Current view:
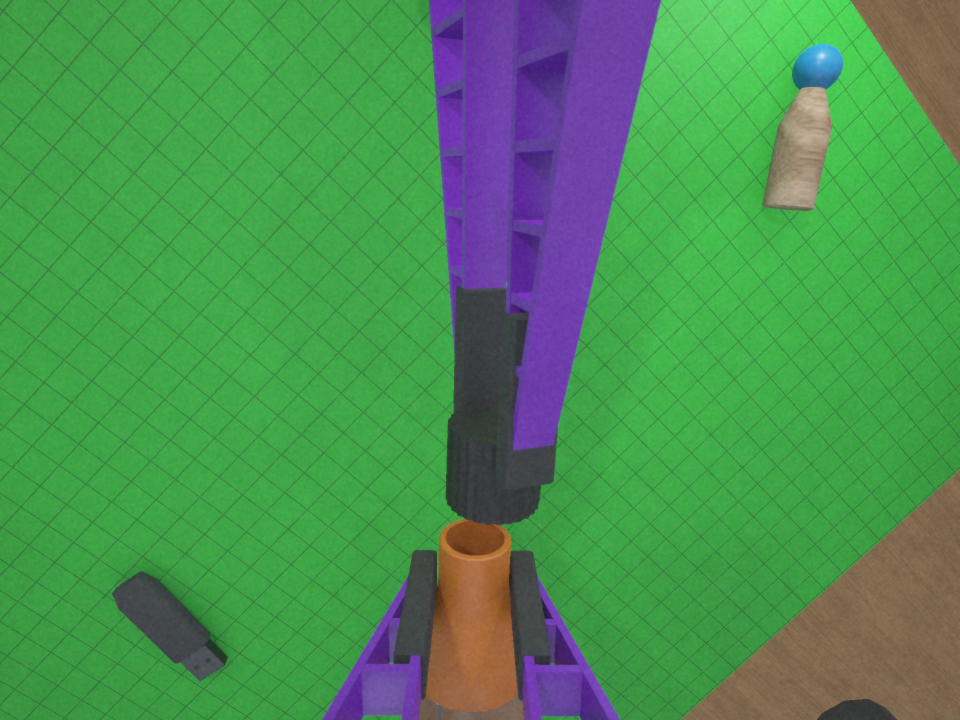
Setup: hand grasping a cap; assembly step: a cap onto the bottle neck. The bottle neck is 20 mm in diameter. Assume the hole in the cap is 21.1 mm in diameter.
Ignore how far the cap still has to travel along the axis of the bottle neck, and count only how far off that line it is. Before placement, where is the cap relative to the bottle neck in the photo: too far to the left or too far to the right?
It's too far to the right.

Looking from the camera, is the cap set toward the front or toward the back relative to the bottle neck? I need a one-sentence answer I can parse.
It is set toward the back.

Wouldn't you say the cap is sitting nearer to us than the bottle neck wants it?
No

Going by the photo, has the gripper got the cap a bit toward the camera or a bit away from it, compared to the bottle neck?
A bit away from the camera, 3.5 mm.
